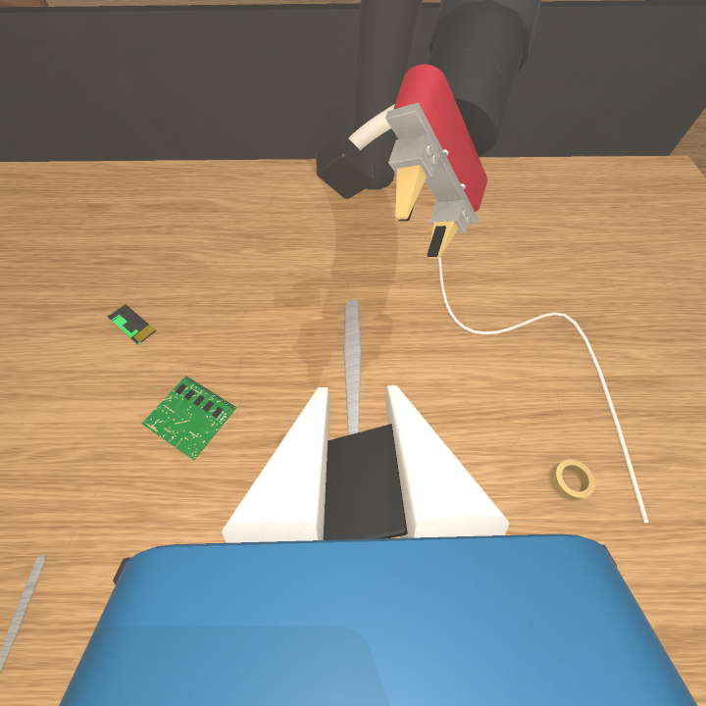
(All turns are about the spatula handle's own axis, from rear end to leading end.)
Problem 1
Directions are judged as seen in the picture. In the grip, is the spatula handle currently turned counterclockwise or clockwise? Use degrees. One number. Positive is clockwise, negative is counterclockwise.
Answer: -19.8

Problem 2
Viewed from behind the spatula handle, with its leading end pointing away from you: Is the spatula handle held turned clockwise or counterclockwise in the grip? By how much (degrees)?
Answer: counterclockwise, 19.8°

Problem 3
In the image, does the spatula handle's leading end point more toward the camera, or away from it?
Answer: away

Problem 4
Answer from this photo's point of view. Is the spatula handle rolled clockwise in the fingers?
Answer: no

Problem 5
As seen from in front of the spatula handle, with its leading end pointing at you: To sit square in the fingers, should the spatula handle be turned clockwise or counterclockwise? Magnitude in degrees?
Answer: counterclockwise, 19.8°
